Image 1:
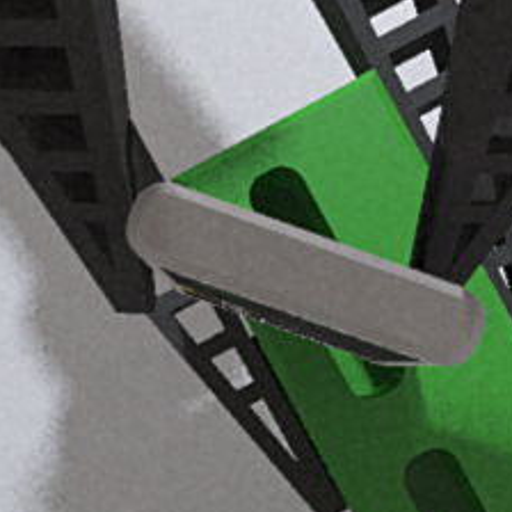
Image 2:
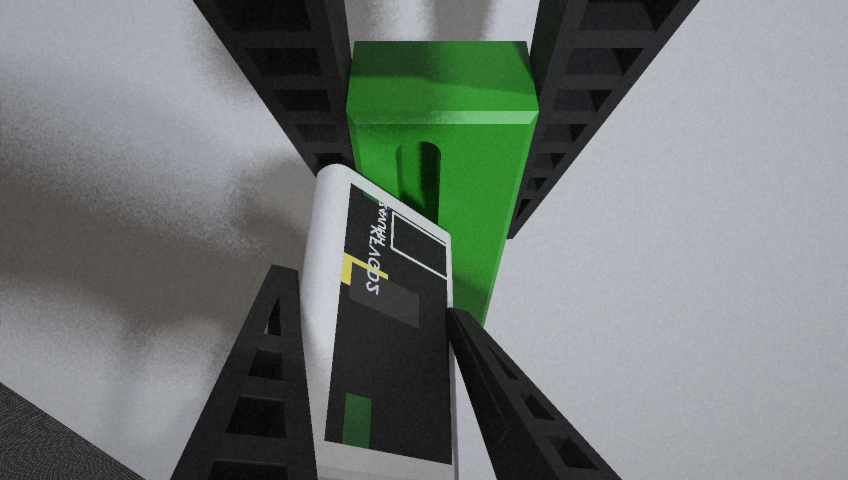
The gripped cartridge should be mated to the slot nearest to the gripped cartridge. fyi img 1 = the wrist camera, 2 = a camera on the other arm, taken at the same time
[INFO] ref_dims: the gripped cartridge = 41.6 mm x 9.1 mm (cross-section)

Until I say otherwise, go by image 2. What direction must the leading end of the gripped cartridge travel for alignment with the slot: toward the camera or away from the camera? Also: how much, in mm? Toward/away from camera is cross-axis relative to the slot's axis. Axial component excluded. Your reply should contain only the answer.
0 mm

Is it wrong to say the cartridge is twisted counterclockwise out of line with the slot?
No

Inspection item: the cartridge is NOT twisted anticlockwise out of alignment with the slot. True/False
False

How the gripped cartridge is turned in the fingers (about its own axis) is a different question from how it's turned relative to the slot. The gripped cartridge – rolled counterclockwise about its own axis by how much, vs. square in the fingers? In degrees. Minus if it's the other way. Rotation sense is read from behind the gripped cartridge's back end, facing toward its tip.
-20

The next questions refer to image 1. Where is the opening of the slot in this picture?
(326, 282)

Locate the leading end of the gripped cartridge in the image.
(289, 303)

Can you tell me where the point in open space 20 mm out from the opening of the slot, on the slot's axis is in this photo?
(335, 273)

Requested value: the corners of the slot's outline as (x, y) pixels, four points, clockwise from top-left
(239, 185), (292, 157), (413, 379), (361, 408)

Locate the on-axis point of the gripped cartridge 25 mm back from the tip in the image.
(294, 294)

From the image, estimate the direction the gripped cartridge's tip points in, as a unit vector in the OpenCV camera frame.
[-0.03, 0.02, 1.00]

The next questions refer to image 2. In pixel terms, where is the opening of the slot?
(418, 201)

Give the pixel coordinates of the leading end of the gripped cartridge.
(389, 206)

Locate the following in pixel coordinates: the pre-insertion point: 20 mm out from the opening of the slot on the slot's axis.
(418, 271)

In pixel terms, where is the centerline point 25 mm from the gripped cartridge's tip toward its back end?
(385, 296)

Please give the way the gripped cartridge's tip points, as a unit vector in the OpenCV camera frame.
[0.00, -0.84, 0.54]

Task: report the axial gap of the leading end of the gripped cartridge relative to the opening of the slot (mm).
1 mm

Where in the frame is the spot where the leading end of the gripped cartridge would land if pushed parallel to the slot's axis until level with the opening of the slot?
(389, 201)

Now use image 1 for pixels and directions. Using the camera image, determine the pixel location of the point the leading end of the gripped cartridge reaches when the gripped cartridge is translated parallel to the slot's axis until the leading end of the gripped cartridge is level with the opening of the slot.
(289, 303)
